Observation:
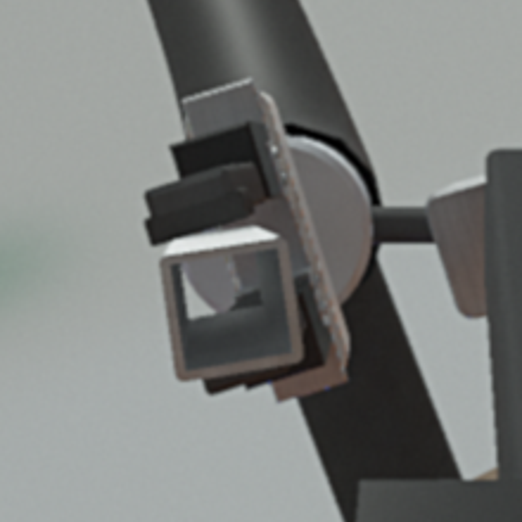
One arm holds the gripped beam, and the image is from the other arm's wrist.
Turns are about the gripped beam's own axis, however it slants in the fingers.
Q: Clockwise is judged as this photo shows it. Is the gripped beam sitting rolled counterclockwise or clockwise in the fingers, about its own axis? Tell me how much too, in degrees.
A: clockwise, 9 degrees
